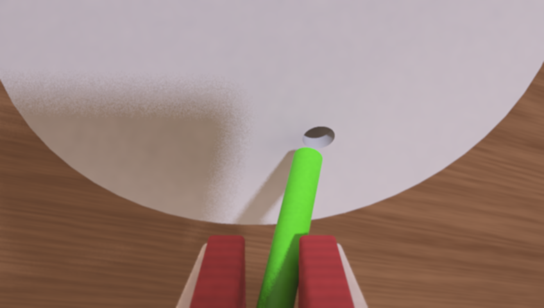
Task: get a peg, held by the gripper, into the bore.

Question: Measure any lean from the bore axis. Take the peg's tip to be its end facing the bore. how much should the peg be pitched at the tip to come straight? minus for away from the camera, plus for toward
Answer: +5°

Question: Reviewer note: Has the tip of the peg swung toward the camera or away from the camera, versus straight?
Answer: The tip has swung 5° away from the camera.

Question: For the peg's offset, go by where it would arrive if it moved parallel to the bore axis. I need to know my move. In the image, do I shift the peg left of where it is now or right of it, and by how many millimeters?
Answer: Right of it, 2.6 mm

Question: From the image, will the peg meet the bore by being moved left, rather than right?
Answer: No

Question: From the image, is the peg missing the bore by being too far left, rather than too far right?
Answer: Yes

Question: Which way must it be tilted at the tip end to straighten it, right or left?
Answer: left

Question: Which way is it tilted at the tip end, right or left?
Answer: right

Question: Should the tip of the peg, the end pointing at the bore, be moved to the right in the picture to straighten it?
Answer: No
